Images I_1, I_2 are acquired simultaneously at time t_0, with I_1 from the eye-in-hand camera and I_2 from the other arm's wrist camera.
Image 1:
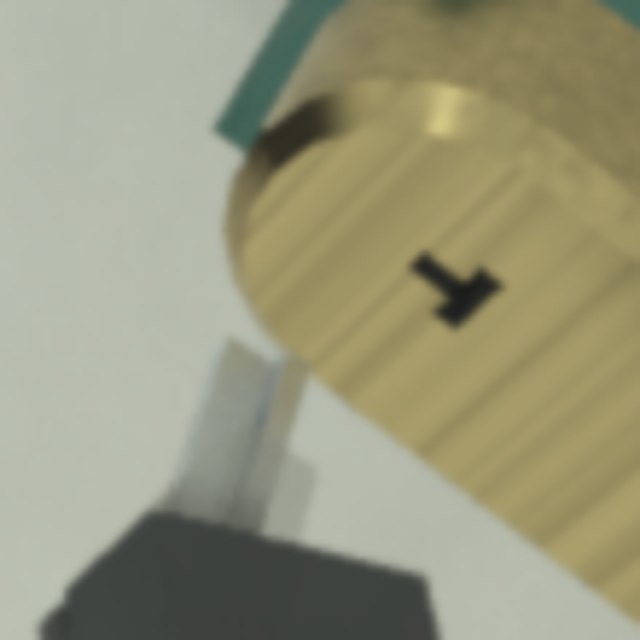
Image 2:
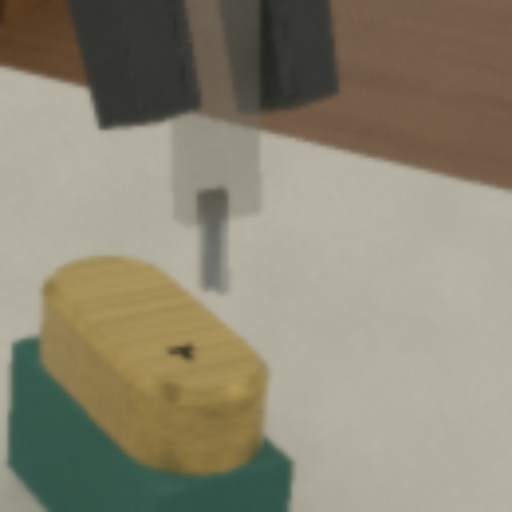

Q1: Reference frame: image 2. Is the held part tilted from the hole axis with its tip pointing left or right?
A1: Right
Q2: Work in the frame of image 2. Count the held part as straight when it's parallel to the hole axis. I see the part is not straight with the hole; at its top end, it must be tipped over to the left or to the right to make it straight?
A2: It must be tipped to the right.
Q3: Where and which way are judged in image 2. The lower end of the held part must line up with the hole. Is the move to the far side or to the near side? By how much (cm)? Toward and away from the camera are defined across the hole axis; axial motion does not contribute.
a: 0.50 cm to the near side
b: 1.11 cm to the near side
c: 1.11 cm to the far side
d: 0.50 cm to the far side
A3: d
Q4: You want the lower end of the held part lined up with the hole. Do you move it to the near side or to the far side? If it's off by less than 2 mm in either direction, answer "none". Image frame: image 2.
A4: Far side
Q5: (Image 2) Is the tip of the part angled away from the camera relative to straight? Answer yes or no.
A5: no
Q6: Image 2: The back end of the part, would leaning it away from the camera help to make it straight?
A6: No
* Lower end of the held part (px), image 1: (255, 363)
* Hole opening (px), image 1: (448, 284)
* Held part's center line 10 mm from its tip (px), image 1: (208, 513)
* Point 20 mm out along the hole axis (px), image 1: (316, 553)
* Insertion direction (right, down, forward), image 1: [0.44, -0.66, 0.62]
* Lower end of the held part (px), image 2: (218, 290)
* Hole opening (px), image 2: (185, 353)
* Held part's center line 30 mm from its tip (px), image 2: (214, 59)
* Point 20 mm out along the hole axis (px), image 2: (196, 214)
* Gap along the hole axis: 1.20 cm
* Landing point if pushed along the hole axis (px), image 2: (211, 373)
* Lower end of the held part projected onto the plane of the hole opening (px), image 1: (337, 210)
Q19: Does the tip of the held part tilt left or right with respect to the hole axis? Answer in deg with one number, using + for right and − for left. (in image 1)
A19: -7.2
